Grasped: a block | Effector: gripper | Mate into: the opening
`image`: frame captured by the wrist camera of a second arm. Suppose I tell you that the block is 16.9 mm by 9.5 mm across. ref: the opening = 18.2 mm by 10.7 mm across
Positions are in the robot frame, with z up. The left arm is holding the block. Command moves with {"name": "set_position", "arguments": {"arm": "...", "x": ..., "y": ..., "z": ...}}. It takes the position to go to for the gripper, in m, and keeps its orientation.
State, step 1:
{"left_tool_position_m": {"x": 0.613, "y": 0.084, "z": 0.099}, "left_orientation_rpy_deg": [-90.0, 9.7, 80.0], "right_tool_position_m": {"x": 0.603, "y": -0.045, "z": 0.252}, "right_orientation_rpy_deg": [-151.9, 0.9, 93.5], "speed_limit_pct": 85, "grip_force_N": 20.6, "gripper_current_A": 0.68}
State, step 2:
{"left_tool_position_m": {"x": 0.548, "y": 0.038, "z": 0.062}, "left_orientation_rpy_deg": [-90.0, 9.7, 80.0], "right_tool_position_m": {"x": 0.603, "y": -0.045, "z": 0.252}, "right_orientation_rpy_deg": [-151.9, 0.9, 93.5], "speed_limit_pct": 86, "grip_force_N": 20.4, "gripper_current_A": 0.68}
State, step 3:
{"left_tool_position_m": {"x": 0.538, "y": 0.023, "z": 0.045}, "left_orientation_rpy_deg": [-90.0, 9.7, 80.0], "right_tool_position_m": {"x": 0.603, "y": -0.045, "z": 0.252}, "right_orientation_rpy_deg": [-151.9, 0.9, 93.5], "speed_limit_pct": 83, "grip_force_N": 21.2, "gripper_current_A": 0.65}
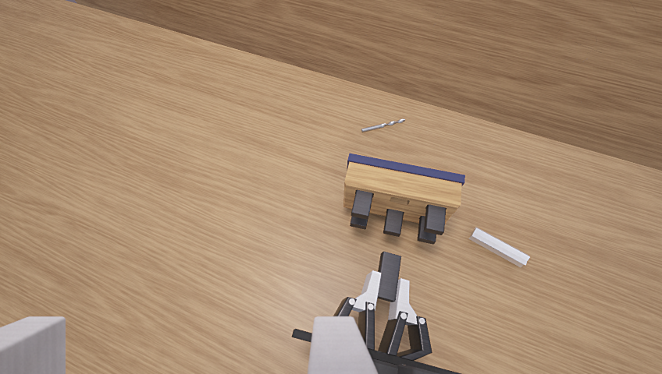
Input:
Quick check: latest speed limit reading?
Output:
83%
